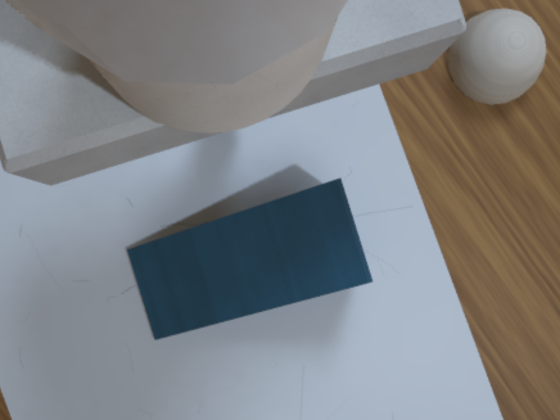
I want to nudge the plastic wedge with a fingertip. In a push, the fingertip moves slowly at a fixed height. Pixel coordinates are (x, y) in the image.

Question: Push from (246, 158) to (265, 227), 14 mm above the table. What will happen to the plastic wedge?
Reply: It slides along with almost no turn.
